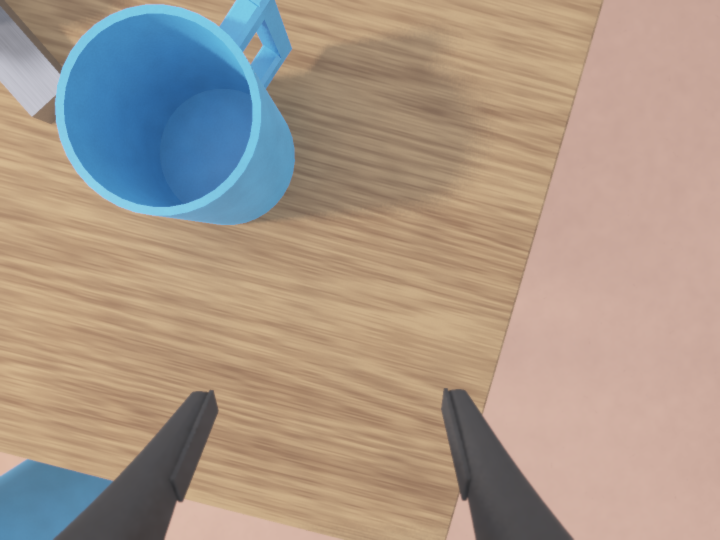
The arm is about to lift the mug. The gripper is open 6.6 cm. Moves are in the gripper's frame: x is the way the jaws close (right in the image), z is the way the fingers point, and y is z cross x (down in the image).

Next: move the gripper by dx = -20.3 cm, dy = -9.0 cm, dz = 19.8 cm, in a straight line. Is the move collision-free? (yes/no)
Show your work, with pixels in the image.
Path of the gripper's tip: (329, 399) to (18, 54)
Height above the table: 13.3 cm to -0.8 cm
After 11.7 cm, a finger hits the mug at (225, 190).
Answer: no
